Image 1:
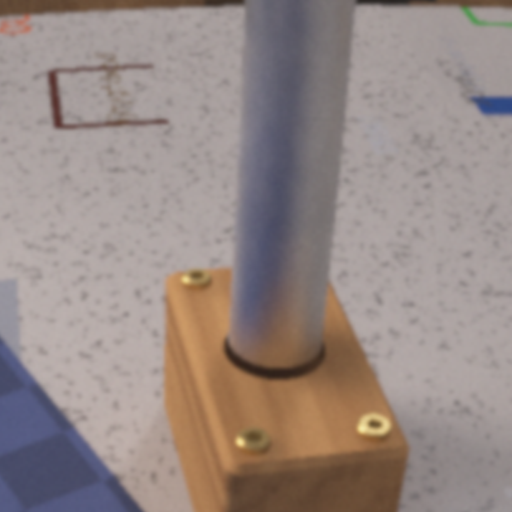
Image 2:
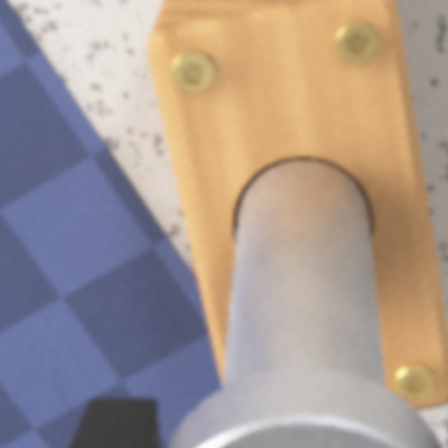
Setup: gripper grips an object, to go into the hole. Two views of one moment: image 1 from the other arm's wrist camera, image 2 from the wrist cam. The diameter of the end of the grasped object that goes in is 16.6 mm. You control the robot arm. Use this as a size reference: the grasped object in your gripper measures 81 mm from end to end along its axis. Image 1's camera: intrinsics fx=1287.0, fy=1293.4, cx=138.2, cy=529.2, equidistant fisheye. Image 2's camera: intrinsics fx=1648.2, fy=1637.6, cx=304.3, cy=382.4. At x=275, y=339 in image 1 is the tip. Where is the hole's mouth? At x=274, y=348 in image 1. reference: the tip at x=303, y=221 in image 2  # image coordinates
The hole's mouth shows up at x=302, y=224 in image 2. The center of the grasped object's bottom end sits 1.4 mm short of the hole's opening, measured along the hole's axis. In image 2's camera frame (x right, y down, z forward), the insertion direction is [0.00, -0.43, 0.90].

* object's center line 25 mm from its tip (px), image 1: x=284, y=217
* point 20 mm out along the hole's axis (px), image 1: x=281, y=252
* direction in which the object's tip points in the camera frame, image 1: [0.00, 0.71, 0.71]
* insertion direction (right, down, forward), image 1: [0.00, 0.71, 0.71]
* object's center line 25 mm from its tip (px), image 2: x=303, y=297
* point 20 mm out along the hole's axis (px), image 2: x=302, y=282
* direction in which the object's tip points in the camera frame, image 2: [0.00, -0.43, 0.90]
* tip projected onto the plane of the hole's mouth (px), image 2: x=303, y=218
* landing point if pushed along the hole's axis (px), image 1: x=274, y=345
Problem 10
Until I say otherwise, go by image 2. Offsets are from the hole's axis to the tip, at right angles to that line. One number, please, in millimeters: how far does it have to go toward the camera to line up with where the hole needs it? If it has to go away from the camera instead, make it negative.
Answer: -0.8 mm
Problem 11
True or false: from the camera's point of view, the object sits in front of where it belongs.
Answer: True
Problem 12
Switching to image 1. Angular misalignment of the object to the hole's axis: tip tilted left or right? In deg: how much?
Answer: 0.1° left
